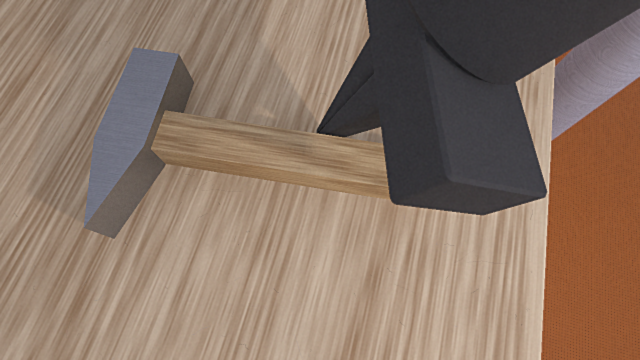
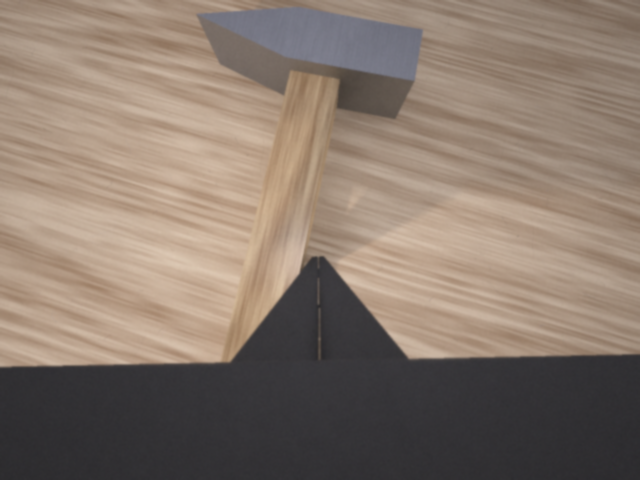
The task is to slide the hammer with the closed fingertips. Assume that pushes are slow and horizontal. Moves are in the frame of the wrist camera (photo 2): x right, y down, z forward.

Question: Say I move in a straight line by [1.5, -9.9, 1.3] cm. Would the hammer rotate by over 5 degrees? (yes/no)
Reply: no

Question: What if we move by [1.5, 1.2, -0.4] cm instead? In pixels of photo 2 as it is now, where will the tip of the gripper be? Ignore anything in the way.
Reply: [344, 285]

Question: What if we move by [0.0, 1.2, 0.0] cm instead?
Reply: [318, 284]

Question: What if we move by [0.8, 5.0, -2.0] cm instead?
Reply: [334, 371]
